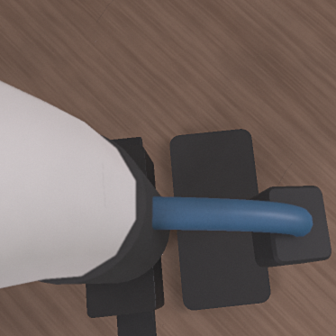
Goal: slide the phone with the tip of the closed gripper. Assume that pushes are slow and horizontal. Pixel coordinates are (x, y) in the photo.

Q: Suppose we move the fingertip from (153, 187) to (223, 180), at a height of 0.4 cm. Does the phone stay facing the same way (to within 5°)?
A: No.
